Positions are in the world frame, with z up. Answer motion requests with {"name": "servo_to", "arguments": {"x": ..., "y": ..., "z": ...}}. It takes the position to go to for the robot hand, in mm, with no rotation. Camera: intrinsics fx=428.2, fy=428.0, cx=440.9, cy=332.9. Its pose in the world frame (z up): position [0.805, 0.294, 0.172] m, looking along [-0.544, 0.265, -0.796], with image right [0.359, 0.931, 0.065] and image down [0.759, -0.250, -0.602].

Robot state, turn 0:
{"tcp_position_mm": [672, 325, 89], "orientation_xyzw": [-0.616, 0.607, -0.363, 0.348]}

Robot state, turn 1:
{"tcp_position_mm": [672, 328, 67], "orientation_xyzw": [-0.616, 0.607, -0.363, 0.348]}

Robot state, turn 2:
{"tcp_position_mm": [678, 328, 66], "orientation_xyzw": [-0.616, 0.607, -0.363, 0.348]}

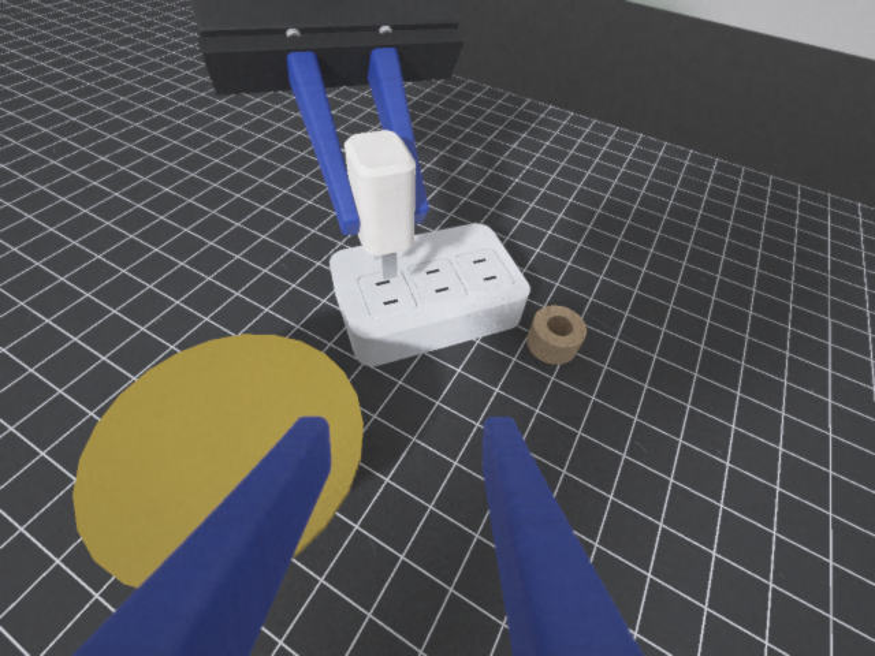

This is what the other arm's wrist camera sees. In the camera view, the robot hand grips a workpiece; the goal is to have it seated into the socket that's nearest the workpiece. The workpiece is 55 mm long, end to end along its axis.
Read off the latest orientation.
[-0.616, 0.607, -0.363, 0.348]
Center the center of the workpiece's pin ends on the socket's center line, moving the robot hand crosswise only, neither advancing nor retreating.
{"name": "servo_to", "arguments": {"x": 678, "y": 328, "z": 66}}
